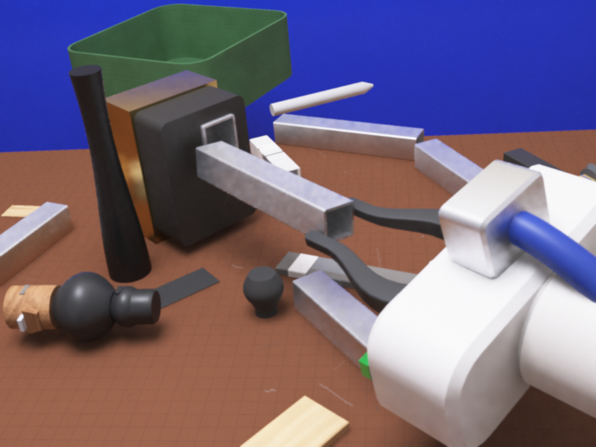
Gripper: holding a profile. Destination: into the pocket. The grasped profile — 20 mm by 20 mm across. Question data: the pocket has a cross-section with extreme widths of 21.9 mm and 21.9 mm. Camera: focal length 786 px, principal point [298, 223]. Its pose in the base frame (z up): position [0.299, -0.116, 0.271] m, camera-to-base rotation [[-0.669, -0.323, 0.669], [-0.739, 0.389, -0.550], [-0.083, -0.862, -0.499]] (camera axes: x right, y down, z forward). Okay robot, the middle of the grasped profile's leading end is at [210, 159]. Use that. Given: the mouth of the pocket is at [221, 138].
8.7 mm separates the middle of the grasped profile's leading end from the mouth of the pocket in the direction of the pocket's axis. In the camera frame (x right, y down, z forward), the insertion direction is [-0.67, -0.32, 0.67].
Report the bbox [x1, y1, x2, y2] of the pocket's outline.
[204, 117, 236, 160]

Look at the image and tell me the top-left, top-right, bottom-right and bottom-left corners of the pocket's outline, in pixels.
[204, 128], [232, 117], [236, 148], [209, 160]

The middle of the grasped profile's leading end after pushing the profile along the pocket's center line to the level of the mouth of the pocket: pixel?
[202, 155]

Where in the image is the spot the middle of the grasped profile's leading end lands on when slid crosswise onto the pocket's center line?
[229, 142]

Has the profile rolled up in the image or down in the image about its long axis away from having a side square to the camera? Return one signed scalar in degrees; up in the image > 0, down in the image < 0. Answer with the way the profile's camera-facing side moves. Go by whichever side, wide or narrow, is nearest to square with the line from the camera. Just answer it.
-35

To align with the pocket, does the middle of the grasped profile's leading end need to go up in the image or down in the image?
Up

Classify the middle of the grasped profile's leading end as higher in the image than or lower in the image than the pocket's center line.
Lower

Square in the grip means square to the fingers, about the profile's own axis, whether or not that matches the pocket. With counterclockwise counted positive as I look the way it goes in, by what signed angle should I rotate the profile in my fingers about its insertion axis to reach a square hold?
19°

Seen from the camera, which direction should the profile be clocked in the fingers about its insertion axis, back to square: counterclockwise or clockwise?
counterclockwise

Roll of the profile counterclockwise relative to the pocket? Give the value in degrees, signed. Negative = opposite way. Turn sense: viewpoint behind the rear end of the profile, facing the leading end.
-6

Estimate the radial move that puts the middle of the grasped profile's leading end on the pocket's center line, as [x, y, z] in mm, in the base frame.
[0.0, -16.1, 5.8]

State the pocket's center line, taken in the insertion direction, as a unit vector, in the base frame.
[1.00, 0.00, 0.00]

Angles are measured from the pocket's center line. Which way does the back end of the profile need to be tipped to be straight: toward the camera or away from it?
The back end needs to be tipped away from the camera.

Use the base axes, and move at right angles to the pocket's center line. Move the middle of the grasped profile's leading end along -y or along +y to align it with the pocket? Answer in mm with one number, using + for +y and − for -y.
-16.1

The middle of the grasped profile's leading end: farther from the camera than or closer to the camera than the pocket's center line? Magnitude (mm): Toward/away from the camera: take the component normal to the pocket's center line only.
Closer, 8.9 mm

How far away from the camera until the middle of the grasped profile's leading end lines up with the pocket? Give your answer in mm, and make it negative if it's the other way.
8.9

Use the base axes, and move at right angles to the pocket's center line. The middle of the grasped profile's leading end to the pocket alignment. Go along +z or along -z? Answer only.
+z
